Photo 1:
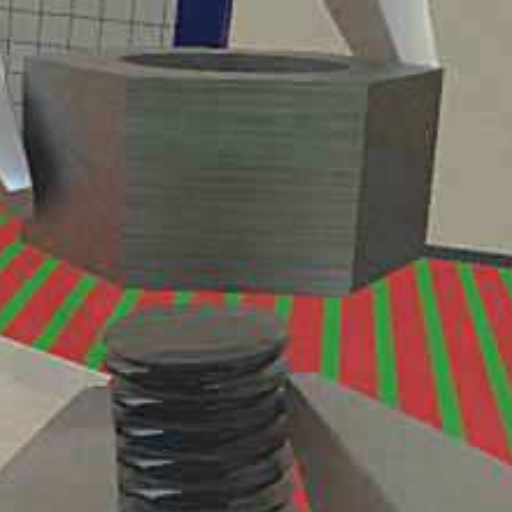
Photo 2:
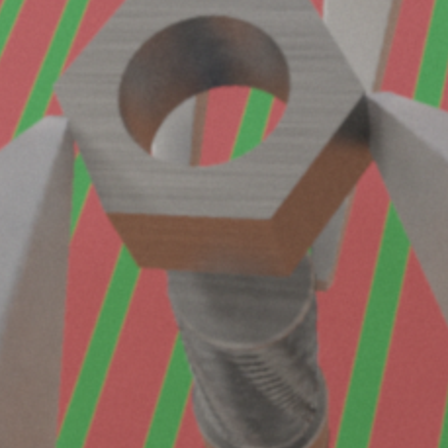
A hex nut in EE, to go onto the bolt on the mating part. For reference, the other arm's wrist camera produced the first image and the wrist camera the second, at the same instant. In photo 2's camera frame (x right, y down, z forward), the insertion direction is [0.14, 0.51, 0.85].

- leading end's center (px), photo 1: x=221, y=251
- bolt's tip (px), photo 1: x=194, y=324
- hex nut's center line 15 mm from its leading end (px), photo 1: x=229, y=113
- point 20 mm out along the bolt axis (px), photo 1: x=187, y=162
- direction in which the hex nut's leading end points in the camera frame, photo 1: [-0.03, 0.95, 0.30]
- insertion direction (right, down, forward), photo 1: [0.07, 0.95, 0.30]
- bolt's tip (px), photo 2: x=240, y=275
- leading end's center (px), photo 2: x=227, y=155
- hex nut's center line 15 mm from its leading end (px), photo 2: x=209, y=107
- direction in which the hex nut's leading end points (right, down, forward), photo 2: [0.24, 0.51, 0.83]
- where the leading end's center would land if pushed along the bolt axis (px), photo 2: x=232, y=189
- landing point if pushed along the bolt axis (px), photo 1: x=225, y=358
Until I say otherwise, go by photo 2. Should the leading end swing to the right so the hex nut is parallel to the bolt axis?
no
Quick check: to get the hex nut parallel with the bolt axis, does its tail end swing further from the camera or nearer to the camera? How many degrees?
nearer, 1°
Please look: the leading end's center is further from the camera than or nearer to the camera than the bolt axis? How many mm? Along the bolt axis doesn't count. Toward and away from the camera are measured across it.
further, 15 mm
